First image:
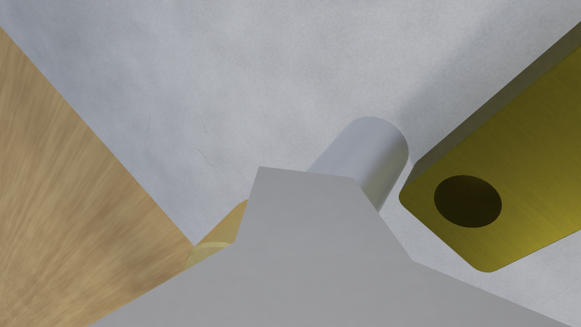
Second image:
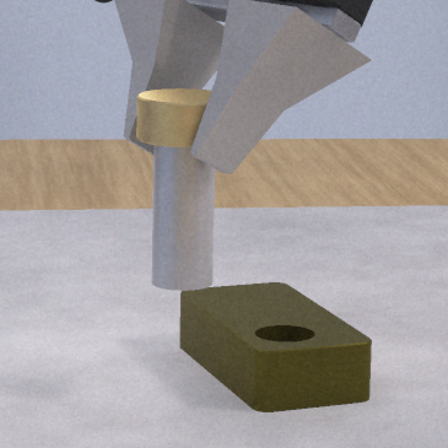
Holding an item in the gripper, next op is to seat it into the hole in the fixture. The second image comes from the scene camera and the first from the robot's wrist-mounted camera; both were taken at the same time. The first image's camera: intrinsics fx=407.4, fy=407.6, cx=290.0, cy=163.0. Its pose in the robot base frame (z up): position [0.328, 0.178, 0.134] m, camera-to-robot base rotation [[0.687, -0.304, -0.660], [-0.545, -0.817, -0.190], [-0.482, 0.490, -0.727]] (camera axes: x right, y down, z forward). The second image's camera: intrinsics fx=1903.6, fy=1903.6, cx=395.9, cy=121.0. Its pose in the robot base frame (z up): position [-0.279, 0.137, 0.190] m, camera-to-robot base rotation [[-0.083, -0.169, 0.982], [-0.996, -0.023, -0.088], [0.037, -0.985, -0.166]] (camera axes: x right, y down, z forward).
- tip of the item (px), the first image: x=373, y=148
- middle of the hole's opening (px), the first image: x=466, y=202
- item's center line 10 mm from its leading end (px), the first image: x=359, y=168
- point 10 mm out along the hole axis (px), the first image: x=460, y=222
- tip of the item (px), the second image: x=182, y=282
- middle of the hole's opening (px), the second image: x=284, y=333
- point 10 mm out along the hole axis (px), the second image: x=285, y=301
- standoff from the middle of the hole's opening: 17.1 mm
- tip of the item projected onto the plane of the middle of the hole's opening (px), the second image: x=181, y=338
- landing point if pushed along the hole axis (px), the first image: x=393, y=121
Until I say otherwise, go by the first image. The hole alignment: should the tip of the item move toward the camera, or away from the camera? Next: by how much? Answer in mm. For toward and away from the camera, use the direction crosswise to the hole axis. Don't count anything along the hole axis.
away, 15.5 mm
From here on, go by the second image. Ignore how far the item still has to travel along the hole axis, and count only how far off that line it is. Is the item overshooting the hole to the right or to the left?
left
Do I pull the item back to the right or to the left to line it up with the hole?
right
